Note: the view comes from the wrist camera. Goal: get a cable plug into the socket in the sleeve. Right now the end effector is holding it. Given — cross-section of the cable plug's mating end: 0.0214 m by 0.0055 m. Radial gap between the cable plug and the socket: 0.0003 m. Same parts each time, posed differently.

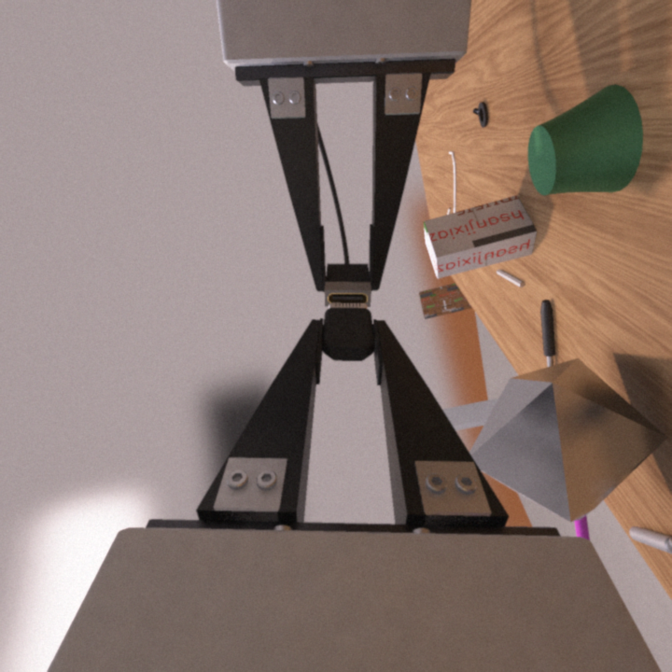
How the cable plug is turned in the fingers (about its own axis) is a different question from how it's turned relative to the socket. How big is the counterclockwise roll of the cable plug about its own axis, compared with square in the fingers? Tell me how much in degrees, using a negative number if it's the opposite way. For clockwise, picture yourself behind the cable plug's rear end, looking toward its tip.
0.0
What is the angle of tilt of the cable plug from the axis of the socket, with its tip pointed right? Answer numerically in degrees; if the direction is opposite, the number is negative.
0.0
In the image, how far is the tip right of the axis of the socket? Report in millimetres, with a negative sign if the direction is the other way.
0
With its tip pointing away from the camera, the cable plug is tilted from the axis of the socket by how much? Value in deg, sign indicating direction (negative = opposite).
0.0
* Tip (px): (347, 307)
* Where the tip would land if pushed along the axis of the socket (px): (347, 298)

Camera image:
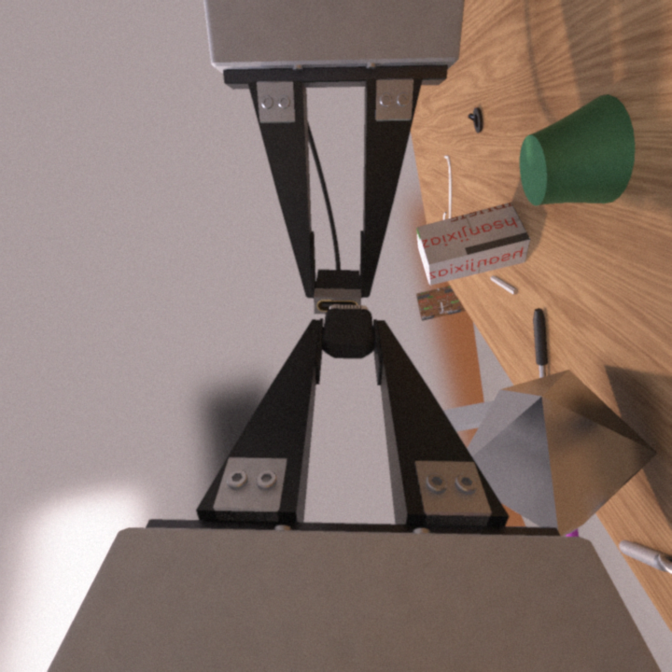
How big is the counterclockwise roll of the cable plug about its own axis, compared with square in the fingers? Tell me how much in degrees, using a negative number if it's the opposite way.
0.0
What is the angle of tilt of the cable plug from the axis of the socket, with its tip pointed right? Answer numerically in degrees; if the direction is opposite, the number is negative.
1.0
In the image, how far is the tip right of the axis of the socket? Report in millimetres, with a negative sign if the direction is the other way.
6
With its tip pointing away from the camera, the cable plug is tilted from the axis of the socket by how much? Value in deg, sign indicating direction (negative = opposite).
3.4
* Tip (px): (348, 309)
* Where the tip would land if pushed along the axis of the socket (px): (348, 305)

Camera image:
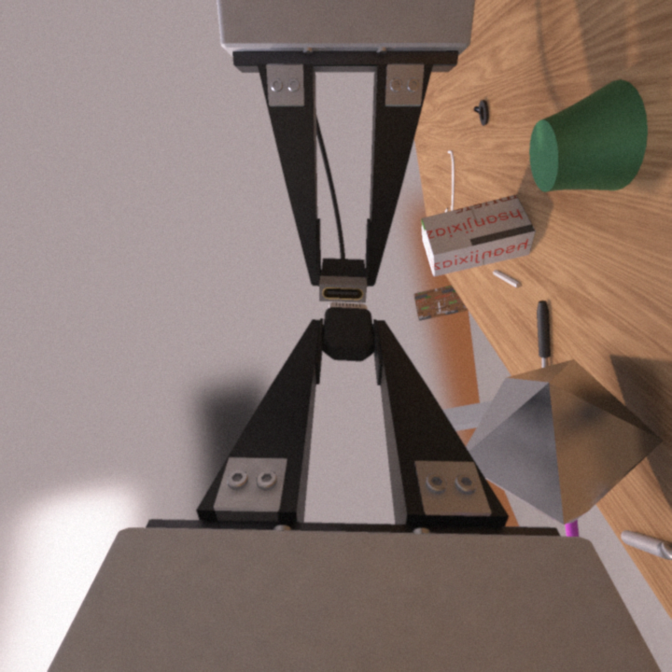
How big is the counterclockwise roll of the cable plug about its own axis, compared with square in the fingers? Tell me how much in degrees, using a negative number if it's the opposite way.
-2.7
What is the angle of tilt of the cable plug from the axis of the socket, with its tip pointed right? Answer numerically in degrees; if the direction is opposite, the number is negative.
0.0
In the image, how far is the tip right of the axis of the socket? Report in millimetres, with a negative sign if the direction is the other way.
3
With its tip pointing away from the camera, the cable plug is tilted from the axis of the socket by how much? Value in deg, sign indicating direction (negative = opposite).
0.0
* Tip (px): (347, 307)
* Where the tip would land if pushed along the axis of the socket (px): (347, 300)

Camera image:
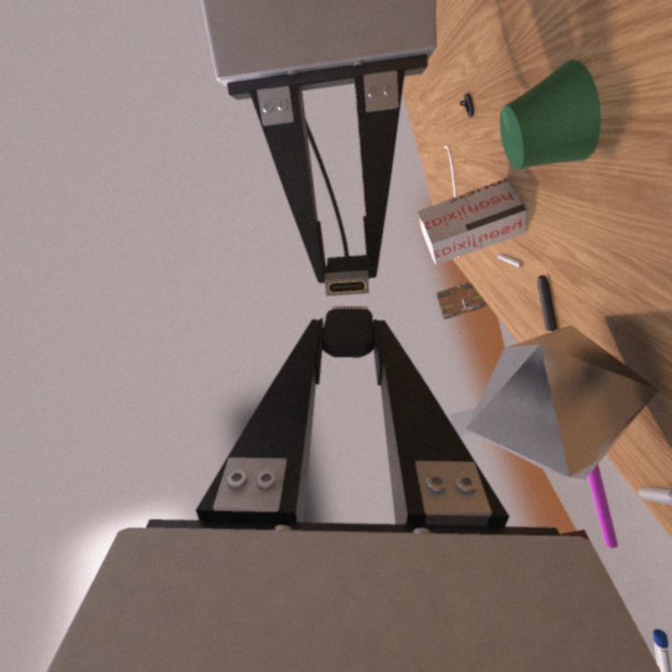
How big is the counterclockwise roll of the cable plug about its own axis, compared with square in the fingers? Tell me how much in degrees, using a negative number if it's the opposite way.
1.8
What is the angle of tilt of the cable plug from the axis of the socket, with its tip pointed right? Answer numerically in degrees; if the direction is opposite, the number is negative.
1.5
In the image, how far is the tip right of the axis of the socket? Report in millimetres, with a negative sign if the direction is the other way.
2
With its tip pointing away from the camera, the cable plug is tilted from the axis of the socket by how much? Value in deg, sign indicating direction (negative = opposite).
3.8
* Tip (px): (349, 310)
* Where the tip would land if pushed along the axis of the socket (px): (349, 290)

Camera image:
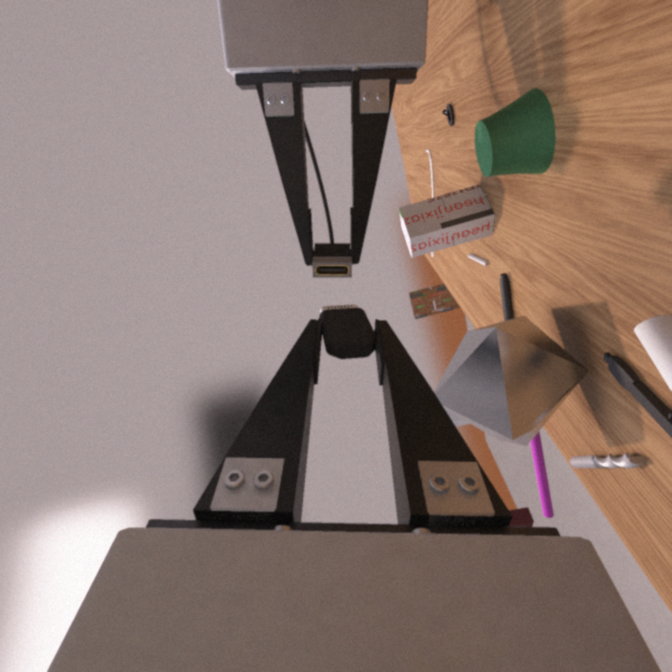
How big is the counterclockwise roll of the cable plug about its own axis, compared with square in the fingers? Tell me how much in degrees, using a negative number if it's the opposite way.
0.3
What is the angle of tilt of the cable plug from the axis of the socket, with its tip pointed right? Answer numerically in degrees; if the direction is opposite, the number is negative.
-7.9
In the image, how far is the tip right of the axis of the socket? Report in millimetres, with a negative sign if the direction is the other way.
4
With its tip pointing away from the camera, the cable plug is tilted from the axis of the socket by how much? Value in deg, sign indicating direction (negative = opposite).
2.9
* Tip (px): (339, 309)
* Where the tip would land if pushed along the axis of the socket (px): (338, 270)

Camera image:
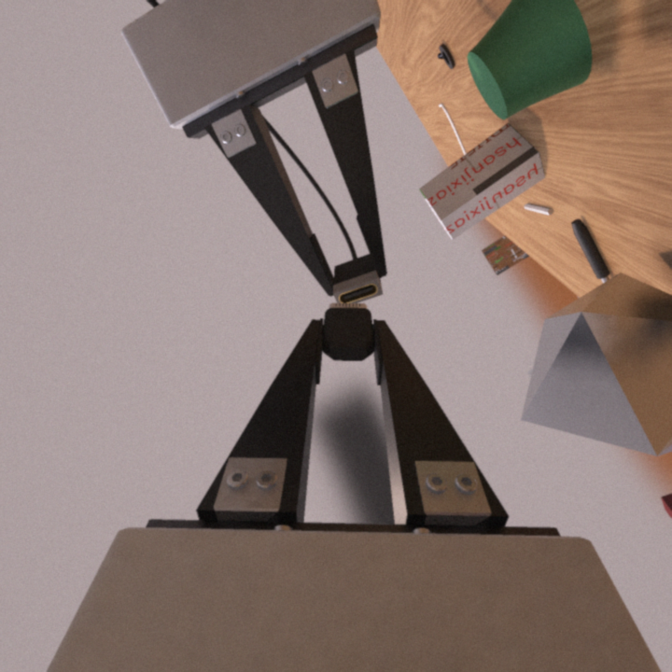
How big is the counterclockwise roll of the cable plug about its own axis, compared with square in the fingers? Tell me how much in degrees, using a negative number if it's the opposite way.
0.0
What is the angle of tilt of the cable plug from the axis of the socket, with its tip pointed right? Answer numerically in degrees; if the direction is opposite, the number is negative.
0.1
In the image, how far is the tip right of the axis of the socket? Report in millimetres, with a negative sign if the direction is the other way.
-6
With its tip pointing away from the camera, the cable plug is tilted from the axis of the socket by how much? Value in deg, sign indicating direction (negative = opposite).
0.6
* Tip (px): (347, 307)
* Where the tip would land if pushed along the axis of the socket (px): (347, 297)

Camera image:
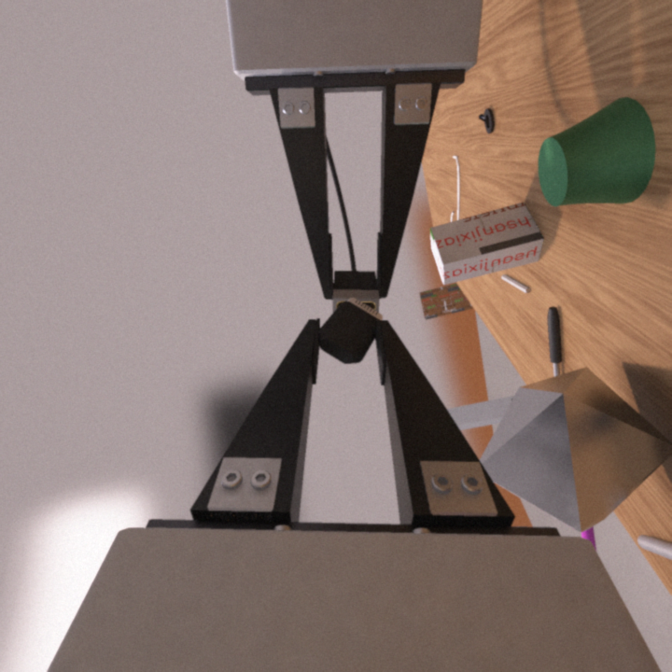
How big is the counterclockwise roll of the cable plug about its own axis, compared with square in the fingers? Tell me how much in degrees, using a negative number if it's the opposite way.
-23.7
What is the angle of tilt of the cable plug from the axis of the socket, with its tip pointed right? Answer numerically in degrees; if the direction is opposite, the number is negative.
19.9
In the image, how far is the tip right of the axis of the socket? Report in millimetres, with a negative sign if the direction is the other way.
5
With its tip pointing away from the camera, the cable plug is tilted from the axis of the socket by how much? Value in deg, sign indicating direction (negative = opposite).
3.4
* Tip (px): (365, 309)
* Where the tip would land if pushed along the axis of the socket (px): (364, 301)

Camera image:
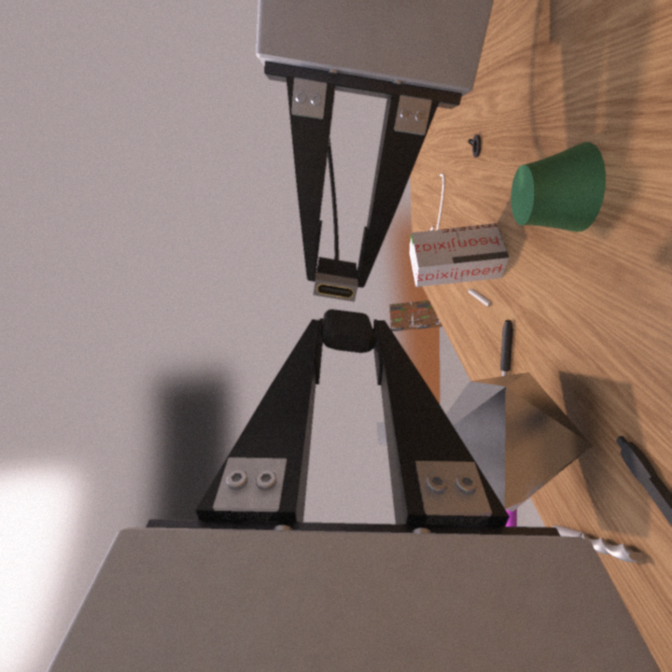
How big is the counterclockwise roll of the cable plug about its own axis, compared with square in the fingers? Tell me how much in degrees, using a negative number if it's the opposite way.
-7.3
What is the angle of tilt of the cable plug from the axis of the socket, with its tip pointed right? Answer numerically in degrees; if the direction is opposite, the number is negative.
-2.3
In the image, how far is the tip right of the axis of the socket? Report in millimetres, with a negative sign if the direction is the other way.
6
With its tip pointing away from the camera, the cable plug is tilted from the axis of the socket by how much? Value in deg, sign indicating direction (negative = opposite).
12.2
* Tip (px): (345, 315)
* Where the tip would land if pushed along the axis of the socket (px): (345, 292)
